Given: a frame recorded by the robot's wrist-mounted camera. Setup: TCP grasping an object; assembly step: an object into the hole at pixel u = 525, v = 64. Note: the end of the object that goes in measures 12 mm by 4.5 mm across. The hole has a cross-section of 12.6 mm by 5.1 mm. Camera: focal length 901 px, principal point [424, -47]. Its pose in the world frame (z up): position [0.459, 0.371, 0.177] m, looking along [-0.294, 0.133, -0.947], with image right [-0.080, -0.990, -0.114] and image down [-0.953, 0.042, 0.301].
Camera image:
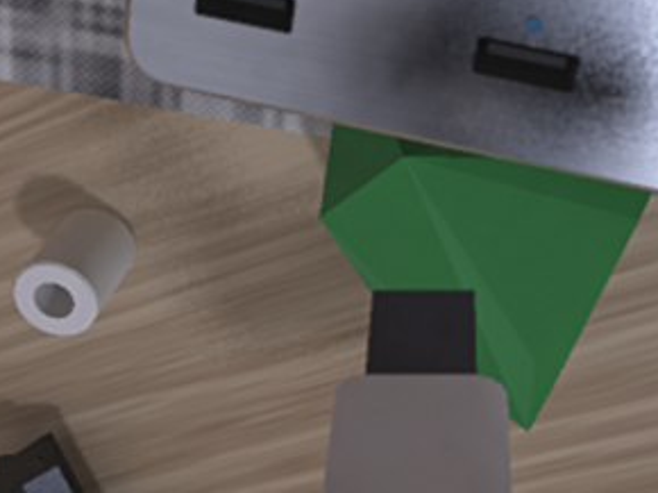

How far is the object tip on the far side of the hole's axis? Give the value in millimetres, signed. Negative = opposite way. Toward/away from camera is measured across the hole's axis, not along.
25.8
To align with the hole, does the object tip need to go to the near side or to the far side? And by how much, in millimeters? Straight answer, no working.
25.8 mm to the near side
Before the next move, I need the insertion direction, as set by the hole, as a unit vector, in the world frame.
[0.00, 0.00, -1.00]
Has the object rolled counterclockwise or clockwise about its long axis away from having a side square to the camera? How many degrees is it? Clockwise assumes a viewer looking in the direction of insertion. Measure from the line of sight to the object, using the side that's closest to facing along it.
4 deg counterclockwise
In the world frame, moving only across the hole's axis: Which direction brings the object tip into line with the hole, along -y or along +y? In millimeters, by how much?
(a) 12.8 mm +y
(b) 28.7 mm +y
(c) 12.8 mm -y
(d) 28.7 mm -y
c
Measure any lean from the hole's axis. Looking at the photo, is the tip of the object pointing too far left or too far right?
It's pointing too far left.
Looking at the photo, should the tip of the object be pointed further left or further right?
It should be pointed further right.
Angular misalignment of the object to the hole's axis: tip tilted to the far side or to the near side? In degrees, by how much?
15 deg to the near side
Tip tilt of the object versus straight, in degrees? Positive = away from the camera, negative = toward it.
-15°
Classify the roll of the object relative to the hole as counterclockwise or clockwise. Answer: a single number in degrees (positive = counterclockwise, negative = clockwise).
12
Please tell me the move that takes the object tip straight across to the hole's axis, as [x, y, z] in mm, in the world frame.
[24.0, -12.8, 0.0]
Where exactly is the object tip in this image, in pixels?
[424, 300]
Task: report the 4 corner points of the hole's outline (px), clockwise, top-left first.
[478, 34], [581, 56], [572, 94], [470, 72]
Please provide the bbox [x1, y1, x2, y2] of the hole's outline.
[470, 34, 581, 94]
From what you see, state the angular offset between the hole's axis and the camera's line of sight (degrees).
25
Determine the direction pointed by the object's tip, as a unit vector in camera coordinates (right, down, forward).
[0.03, -0.55, 0.83]
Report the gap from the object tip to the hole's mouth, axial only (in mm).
12.6
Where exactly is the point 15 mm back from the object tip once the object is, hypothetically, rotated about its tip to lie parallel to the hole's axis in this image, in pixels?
[407, 398]
